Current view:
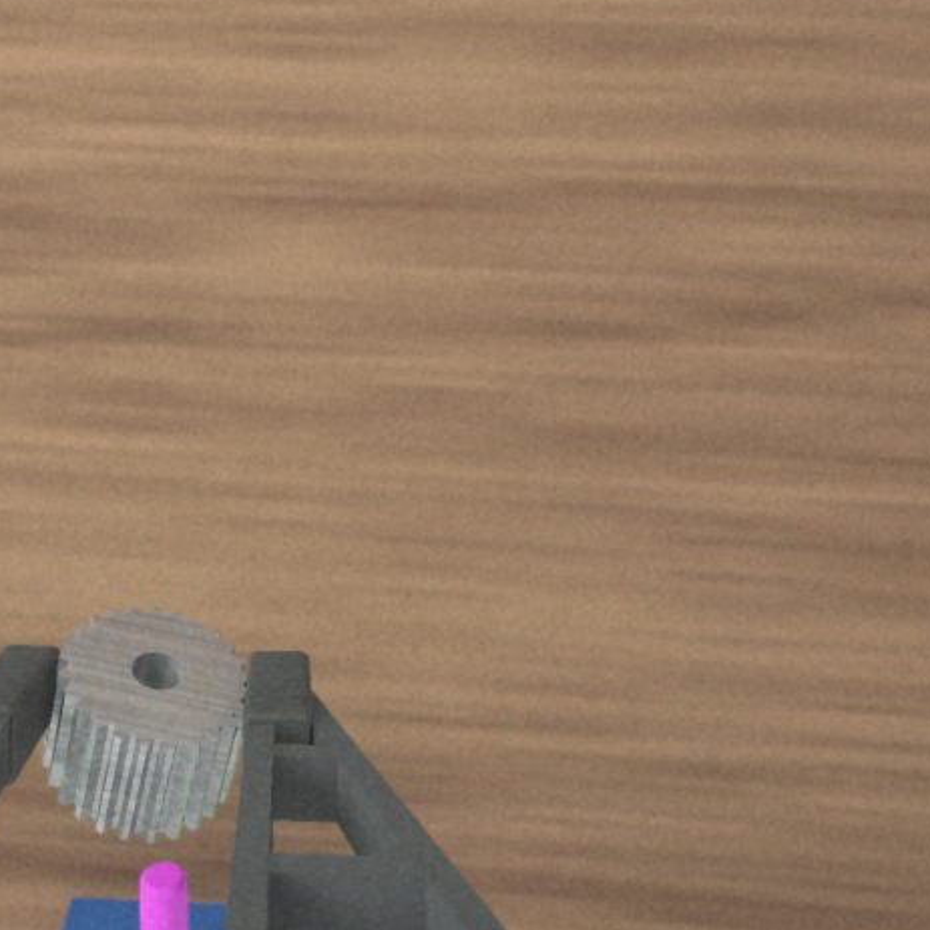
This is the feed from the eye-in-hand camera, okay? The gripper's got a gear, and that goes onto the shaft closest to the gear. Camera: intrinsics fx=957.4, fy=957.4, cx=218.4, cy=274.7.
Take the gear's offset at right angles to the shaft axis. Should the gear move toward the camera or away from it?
toward
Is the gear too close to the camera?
No.
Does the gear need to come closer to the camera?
Yes.
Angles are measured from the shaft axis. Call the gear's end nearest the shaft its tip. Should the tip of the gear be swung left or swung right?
It should be swung right.
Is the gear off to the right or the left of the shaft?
It's off to the left.
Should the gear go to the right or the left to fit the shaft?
It should go to the right.
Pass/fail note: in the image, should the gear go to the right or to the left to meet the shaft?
To the right
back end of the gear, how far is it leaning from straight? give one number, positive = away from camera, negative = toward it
-12.4°
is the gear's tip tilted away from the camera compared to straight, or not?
yes
